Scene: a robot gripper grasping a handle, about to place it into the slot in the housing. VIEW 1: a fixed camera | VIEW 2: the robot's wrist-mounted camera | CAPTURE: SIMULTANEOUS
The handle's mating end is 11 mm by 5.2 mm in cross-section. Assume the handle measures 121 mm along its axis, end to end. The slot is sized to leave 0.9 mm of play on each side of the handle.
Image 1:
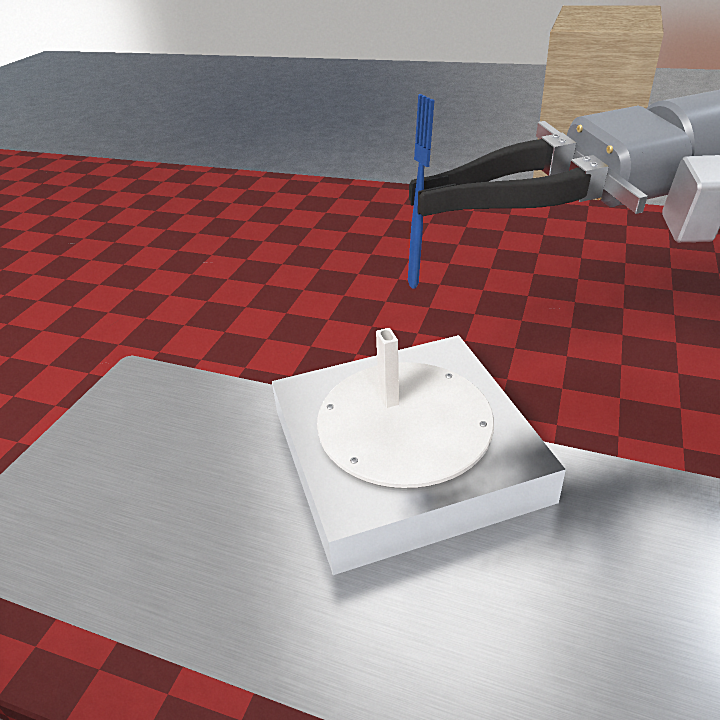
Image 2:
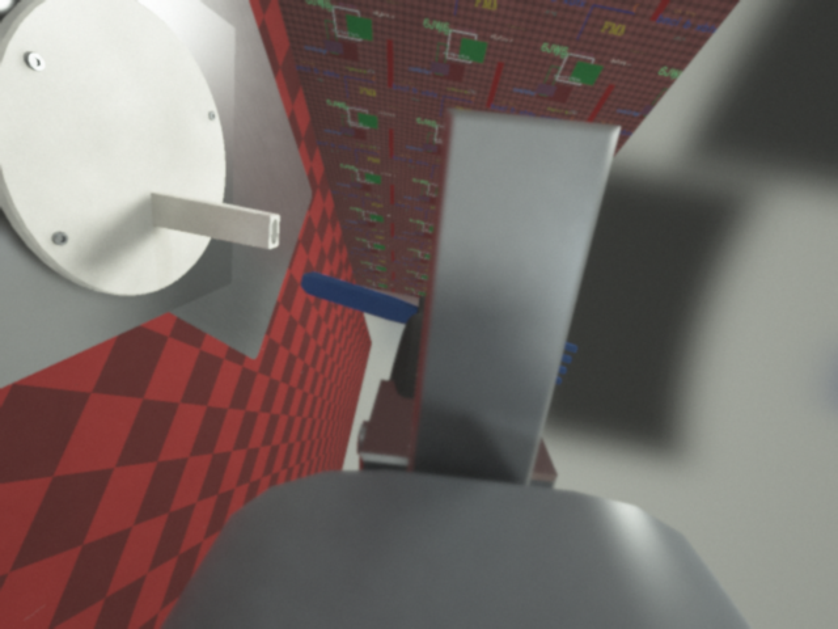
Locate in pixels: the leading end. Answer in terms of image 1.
[412, 286]
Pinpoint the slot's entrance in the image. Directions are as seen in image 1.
[386, 335]
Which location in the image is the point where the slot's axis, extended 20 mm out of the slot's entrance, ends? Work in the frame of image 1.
[386, 310]
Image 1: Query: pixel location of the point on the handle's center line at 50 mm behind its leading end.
[417, 215]
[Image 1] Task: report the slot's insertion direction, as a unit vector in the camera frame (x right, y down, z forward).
[0.05, 0.79, 0.61]
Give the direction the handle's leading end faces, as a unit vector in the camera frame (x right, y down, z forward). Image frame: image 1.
[-0.02, 0.85, 0.52]
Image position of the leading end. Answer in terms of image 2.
[303, 280]
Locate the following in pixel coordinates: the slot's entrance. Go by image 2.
[274, 231]
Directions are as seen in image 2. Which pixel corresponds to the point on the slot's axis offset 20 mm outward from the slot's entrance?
[314, 239]
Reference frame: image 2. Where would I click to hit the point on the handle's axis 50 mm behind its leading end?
[409, 314]
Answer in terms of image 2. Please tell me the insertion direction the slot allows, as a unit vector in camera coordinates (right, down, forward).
[-0.98, -0.20, 0.00]
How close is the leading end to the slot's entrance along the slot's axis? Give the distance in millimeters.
25 mm
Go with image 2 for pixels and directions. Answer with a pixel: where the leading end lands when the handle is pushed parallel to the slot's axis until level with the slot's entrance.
[248, 269]
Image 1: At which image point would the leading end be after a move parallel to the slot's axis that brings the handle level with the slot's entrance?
[412, 316]
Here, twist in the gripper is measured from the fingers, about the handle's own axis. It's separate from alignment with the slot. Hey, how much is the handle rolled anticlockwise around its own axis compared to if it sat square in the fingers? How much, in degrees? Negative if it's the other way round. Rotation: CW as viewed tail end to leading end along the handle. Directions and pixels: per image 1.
0
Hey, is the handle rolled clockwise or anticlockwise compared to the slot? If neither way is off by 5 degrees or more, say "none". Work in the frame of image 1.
none
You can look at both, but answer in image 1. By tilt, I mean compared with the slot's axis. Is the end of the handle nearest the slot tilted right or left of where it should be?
left
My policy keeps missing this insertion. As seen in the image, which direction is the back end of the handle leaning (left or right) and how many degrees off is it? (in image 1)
Right, 4 degrees
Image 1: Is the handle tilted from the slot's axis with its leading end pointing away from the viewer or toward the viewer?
Toward
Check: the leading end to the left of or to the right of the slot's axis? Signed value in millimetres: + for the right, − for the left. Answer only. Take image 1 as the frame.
18
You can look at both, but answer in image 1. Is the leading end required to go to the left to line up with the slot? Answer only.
Yes
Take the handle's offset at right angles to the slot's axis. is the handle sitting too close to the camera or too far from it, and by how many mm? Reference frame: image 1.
too far from the camera, 22 mm
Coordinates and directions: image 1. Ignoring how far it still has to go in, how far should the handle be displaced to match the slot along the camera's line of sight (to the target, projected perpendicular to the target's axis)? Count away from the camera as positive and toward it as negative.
-22 mm
